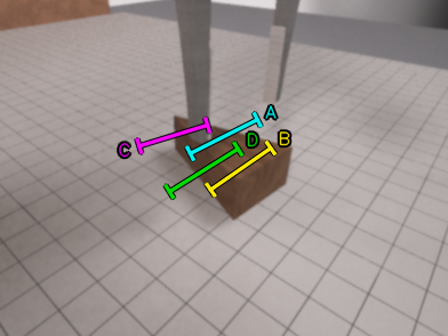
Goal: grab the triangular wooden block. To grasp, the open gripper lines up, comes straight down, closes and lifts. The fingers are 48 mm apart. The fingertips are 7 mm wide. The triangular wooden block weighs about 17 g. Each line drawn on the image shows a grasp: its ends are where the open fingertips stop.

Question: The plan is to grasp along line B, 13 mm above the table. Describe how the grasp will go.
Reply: It's held firmly, and lifts cleanly.
